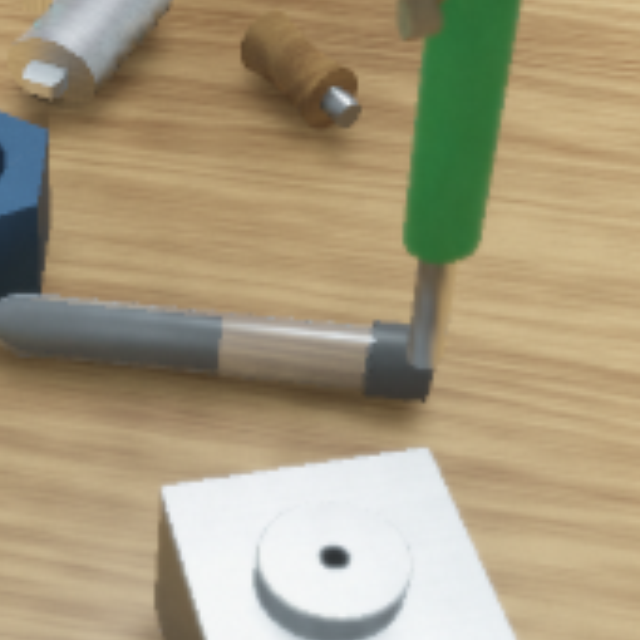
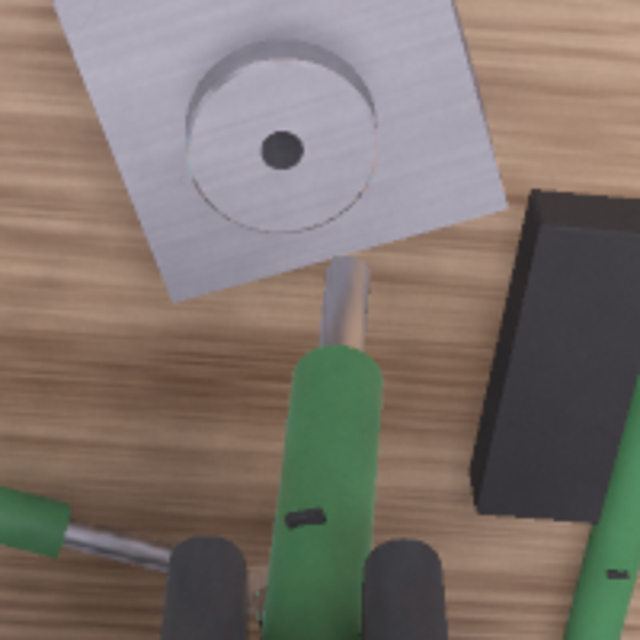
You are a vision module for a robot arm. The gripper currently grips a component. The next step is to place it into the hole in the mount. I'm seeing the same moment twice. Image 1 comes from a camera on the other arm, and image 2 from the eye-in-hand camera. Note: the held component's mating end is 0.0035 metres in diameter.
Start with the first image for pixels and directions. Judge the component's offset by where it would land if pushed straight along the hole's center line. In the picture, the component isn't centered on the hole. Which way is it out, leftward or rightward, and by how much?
Rightward, 4.1 mm
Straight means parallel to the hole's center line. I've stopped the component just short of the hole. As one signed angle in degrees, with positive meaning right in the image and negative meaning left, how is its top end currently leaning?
-5°
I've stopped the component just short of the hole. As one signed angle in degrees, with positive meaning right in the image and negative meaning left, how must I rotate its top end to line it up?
5°
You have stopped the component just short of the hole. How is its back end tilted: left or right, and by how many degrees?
Left, 5°
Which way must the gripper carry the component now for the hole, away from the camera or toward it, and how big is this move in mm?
Toward the camera, 3.7 mm.
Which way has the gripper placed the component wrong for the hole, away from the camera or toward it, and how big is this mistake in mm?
Away from the camera, 3.7 mm.
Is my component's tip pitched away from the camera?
Yes.
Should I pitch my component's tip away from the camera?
No.
